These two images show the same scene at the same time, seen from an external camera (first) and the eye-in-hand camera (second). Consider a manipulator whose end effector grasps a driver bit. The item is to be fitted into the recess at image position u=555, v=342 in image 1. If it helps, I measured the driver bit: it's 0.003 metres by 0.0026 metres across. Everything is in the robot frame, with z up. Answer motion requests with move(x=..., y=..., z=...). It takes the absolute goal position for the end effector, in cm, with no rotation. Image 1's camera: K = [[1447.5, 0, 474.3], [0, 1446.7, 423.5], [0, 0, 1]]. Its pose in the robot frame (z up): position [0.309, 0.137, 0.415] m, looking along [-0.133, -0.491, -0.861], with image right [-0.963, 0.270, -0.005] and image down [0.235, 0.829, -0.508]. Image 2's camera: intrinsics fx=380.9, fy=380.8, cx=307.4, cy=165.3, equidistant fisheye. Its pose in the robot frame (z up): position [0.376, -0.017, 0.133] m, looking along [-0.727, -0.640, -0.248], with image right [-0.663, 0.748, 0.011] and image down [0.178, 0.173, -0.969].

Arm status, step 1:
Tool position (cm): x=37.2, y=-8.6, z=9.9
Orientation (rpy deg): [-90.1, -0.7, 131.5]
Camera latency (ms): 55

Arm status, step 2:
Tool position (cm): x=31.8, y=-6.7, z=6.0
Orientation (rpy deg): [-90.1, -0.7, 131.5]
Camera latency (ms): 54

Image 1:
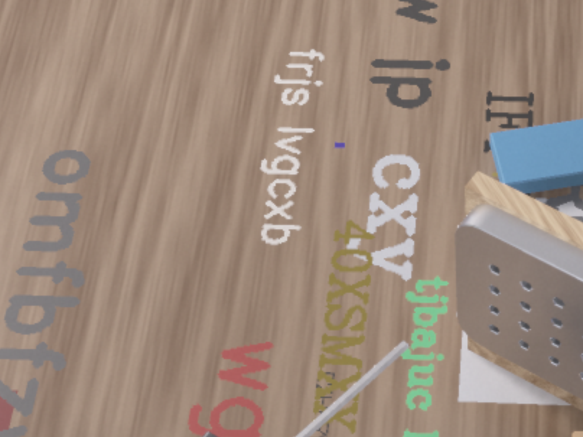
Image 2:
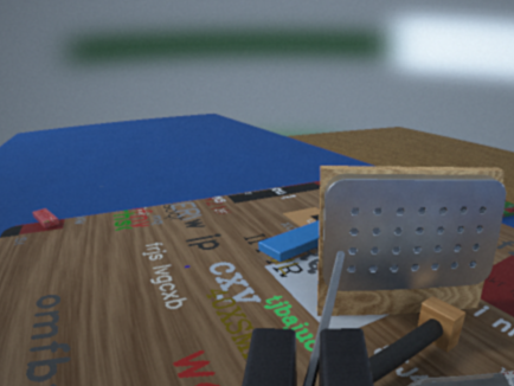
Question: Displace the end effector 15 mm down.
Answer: move(x=31.8, y=-6.7, z=4.5)
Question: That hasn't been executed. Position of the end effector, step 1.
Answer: x=37.2, y=-8.6, z=9.9
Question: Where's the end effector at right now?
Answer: x=31.8, y=-6.7, z=6.0
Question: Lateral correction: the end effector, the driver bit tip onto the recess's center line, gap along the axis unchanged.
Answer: move(x=29.7, y=-4.3, z=4.4)
